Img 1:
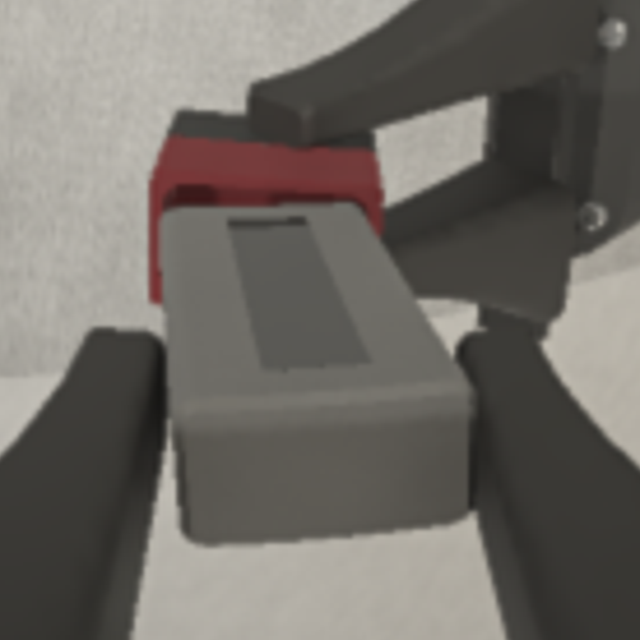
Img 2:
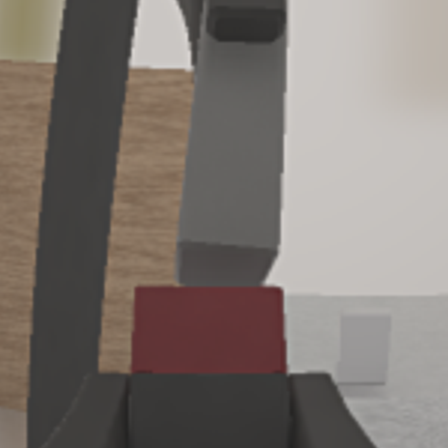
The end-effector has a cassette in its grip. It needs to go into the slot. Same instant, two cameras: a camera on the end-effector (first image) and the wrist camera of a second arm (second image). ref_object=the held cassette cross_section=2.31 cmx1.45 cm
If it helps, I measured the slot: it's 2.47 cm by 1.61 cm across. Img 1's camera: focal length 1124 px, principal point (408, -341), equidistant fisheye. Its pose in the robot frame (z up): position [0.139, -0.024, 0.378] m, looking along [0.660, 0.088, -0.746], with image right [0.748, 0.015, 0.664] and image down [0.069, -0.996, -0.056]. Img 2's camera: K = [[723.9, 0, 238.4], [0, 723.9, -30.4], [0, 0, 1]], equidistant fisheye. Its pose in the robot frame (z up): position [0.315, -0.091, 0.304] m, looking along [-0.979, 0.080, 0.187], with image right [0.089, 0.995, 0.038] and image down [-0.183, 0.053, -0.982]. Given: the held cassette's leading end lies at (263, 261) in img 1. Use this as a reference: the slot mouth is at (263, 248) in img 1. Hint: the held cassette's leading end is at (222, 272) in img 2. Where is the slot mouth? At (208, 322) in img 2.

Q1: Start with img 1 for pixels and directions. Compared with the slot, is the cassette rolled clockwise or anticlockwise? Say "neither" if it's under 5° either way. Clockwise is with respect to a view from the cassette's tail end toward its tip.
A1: neither
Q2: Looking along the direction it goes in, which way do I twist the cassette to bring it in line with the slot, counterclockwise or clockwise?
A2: Twist it 4° clockwise.
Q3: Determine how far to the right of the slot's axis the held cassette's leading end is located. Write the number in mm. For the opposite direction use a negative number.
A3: 0.1
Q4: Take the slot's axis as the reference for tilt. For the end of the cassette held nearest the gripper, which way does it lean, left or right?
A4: right
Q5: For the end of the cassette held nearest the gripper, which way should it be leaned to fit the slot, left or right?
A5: left
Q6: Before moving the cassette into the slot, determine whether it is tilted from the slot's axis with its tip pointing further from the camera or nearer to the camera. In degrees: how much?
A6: Further, 5°
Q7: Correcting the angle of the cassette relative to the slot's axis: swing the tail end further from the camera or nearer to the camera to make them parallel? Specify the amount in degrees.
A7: Further, 5°
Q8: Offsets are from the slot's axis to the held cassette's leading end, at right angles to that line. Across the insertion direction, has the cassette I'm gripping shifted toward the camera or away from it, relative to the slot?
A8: It has shifted toward the camera.
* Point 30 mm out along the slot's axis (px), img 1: (251, 373)
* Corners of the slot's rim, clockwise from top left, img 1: (163, 180), (370, 196), (361, 310), (160, 295)
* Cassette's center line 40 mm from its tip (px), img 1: (315, 430)
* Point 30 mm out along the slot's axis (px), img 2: (208, 153)
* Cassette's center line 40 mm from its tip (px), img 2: (239, 52)
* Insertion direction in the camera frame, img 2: [0.02, 0.67, -0.74]
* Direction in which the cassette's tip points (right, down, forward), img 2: [-0.07, 0.77, -0.64]
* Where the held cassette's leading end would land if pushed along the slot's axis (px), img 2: (223, 321)
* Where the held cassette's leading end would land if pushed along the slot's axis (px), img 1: (265, 233)
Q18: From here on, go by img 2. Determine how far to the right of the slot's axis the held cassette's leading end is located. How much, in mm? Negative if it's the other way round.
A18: 2.1
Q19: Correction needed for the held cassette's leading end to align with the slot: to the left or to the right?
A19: Left
